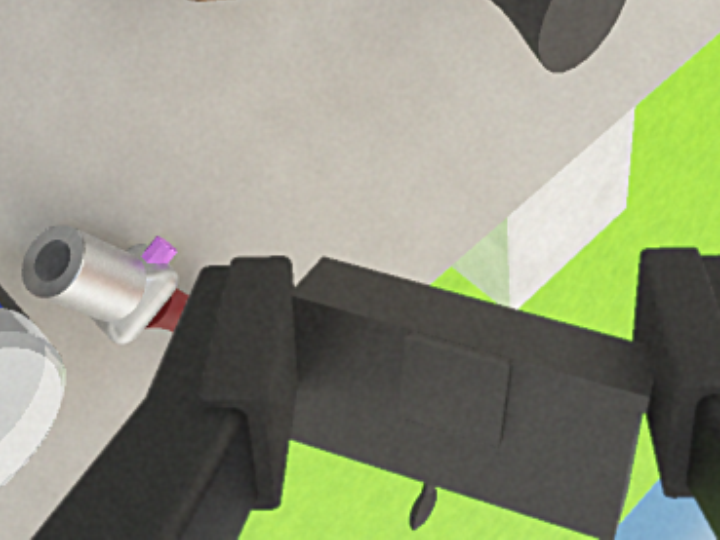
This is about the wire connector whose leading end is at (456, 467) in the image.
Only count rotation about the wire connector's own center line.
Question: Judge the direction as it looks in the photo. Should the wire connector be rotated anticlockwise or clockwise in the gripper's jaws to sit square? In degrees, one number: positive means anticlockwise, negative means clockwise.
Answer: +20
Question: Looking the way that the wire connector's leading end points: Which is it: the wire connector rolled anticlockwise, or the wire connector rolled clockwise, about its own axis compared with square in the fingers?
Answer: clockwise
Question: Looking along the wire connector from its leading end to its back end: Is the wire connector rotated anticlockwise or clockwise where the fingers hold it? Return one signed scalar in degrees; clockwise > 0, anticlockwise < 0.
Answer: -20
